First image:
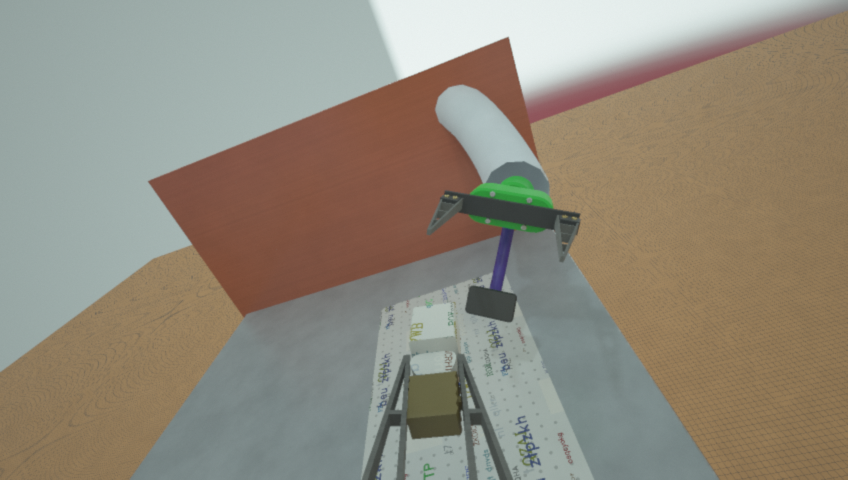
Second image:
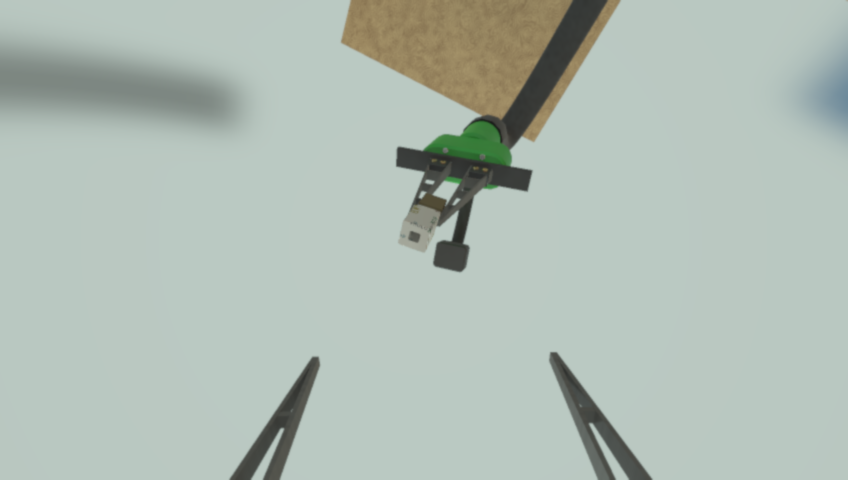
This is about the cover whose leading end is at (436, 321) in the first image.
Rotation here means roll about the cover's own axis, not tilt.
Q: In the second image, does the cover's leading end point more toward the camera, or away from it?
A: Toward
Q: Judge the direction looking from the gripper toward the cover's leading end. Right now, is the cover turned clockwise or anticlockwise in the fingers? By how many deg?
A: Anticlockwise, 9°
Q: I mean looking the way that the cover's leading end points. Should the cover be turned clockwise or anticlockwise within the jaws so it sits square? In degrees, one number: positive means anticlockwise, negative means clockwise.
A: -9
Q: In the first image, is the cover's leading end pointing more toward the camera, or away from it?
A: Away
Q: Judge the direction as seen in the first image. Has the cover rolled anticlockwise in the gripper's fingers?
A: Yes
